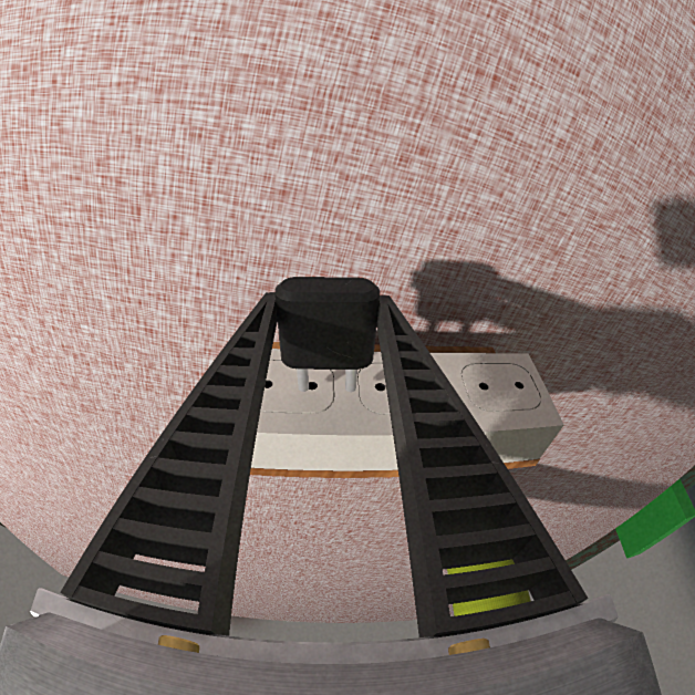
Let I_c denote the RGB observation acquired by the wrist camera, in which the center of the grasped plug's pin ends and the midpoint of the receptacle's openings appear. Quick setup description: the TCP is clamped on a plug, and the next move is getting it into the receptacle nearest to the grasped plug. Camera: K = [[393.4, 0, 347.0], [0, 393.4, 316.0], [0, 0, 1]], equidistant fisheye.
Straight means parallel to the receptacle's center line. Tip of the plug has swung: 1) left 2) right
2
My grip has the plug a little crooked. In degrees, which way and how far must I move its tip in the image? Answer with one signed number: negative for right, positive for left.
2°
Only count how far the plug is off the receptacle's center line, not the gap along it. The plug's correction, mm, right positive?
-15.6 mm
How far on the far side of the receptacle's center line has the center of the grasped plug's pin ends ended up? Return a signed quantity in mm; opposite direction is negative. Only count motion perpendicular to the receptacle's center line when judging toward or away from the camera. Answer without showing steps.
-6.2
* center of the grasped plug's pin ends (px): (327, 388)
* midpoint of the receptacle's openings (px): (289, 385)
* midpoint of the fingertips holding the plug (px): (327, 305)
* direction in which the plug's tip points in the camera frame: [-0.03, 0.80, 0.60]
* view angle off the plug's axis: 43°
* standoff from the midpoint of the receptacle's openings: 4.7 mm
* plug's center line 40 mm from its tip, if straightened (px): (332, 309)
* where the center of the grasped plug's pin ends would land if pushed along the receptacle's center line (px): (326, 396)
